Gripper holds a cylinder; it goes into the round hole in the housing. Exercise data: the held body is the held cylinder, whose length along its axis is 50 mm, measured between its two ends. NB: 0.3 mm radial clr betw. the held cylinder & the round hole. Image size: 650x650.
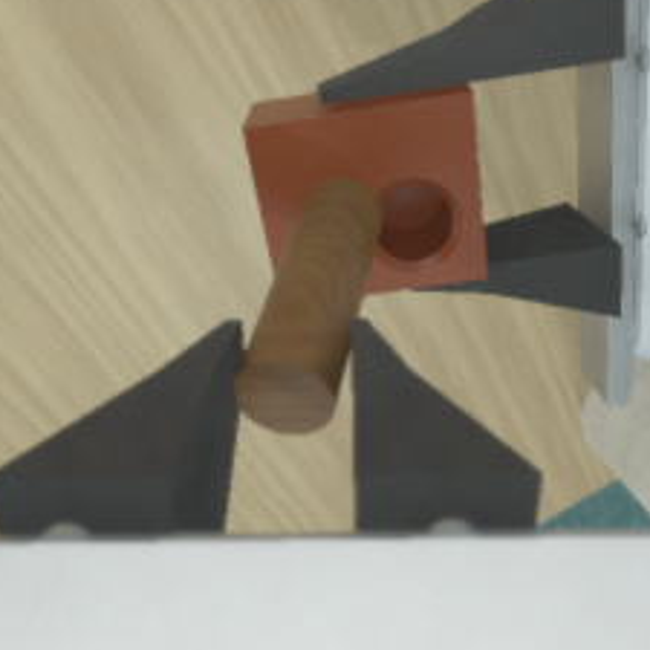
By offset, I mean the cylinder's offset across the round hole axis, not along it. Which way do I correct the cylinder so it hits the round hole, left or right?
right
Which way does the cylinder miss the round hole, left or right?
left
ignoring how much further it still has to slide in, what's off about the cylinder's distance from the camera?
it's too close
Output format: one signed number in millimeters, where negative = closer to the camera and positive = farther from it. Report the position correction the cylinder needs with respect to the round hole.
6.1
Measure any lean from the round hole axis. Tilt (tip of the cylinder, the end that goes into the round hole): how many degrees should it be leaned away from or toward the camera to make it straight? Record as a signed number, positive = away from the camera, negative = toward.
13°
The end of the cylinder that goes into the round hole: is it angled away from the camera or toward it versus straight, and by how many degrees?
Toward the camera, 13°
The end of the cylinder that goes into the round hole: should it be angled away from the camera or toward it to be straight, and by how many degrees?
Away from the camera, 13°
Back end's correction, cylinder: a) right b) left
a
